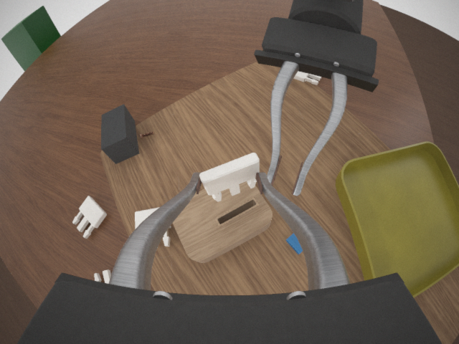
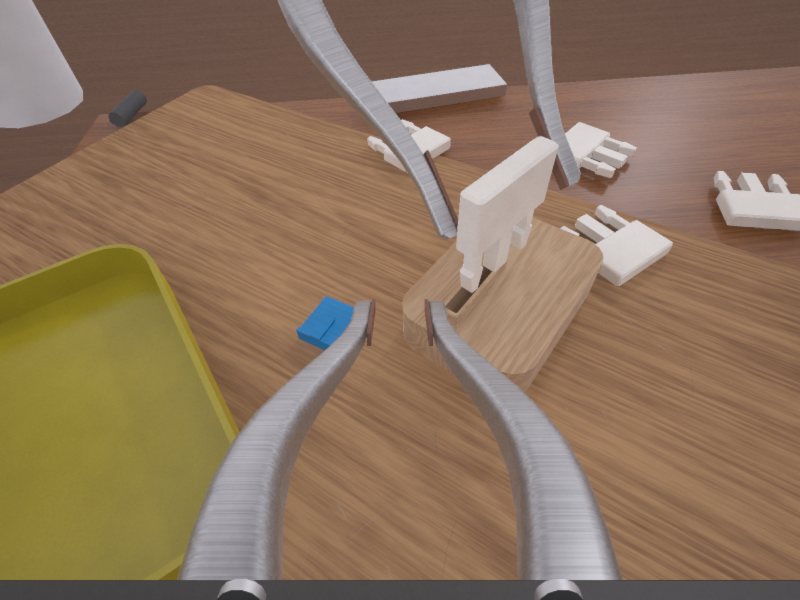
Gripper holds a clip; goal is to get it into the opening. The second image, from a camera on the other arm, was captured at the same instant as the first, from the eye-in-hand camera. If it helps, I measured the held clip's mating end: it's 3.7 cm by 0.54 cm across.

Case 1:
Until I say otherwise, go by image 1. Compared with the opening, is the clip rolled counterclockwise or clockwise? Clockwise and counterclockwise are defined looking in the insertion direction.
clockwise
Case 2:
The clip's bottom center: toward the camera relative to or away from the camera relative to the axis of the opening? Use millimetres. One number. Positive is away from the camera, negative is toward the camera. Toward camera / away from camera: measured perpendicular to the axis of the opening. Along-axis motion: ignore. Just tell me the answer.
10.5
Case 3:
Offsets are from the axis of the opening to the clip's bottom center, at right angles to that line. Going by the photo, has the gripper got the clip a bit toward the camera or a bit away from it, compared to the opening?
A bit away from the camera, 10.5 mm.
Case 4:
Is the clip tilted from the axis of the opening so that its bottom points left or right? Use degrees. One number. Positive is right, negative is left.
0.0
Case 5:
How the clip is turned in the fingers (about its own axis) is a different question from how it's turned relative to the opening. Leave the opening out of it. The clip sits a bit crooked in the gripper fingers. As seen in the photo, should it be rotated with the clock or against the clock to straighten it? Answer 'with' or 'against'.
with
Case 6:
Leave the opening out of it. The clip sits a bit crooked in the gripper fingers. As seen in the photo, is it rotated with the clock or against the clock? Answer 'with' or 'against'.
against
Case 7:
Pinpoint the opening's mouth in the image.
[236, 211]
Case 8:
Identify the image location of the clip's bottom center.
[235, 191]
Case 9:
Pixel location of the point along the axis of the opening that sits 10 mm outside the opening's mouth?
[236, 208]
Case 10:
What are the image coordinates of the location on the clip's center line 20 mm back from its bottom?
[232, 181]
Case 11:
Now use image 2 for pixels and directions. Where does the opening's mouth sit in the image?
[474, 282]
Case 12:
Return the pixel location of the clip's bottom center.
[494, 264]
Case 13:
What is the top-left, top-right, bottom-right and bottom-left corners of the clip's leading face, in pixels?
[460, 285], [514, 238], [526, 244], [471, 293]
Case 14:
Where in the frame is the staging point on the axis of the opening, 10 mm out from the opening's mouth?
[477, 265]
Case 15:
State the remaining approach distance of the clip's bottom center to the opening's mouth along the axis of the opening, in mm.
20.7 mm
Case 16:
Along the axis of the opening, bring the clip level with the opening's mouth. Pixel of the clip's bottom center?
[487, 299]
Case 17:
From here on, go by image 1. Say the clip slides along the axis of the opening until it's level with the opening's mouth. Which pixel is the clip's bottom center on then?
[237, 200]
